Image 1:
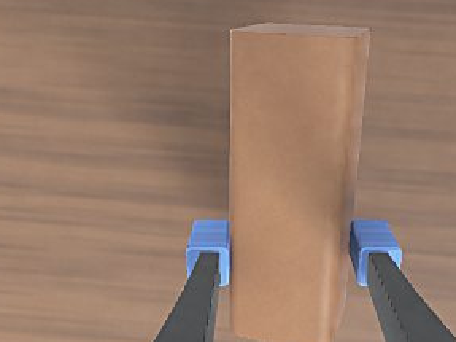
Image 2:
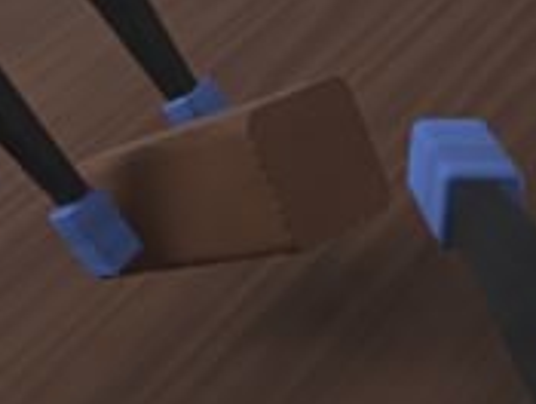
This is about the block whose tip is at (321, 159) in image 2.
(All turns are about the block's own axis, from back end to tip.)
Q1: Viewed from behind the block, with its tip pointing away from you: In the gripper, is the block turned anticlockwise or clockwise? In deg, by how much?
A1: 18 degrees anticlockwise

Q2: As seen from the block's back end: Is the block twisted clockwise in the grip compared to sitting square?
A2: no

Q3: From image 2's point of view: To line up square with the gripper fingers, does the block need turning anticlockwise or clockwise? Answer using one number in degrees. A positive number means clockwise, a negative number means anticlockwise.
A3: -18
